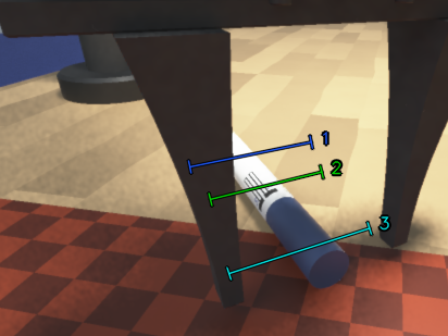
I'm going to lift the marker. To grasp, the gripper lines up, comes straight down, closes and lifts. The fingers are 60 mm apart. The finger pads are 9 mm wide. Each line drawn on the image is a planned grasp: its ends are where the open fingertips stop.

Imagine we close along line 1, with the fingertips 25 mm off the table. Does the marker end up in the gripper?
No
